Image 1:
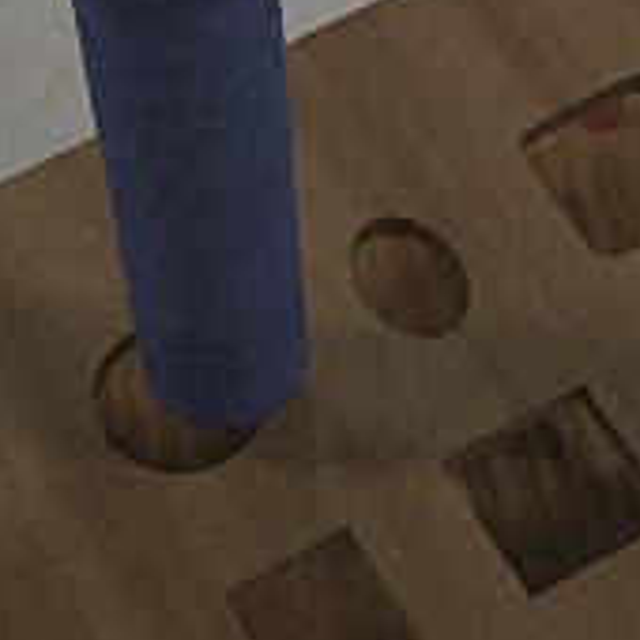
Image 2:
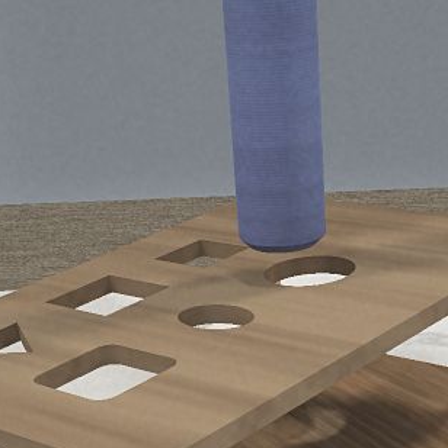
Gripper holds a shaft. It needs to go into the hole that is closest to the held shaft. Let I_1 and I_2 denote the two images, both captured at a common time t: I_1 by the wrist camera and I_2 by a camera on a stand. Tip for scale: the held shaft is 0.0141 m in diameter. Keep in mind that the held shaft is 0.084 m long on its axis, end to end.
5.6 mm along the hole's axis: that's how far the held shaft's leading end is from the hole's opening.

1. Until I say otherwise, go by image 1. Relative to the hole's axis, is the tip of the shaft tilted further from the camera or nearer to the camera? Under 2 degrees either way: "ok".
ok
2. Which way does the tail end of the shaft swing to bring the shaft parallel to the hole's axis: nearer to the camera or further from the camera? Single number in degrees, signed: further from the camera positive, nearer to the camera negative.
-1
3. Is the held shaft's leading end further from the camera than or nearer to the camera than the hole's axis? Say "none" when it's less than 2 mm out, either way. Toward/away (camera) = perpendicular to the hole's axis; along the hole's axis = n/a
none
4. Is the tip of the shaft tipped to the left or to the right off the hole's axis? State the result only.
right
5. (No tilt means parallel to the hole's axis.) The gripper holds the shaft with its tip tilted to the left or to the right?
The tip is tilted to the right.
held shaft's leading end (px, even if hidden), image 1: [225, 364]
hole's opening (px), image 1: [179, 394]
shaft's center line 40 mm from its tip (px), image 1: [189, 90]
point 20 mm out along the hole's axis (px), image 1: [168, 278]
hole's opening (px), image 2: [309, 270]
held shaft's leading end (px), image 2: [282, 242]
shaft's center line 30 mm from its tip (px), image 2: [272, 53]
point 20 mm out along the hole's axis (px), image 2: [299, 150]
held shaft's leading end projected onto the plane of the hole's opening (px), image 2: [285, 275]
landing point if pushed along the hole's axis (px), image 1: [227, 395]
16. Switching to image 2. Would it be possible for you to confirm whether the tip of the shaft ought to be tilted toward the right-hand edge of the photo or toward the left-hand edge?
It ought to be tilted toward the right-hand edge.
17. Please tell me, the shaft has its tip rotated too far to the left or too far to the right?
Too far to the left.
